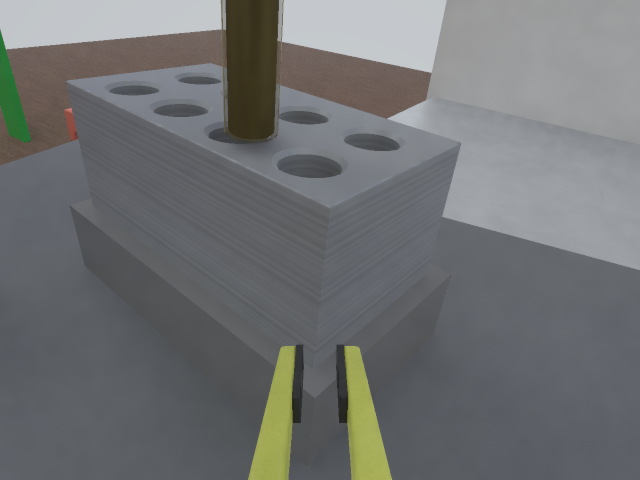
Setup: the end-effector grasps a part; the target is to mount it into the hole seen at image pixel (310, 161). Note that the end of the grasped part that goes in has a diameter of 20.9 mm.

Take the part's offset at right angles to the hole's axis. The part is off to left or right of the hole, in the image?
Left
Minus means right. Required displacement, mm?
-23 mm
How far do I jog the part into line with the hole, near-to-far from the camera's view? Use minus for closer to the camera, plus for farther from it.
-17 mm
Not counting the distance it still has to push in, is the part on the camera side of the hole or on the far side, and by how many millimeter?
On the far side, 17 mm.
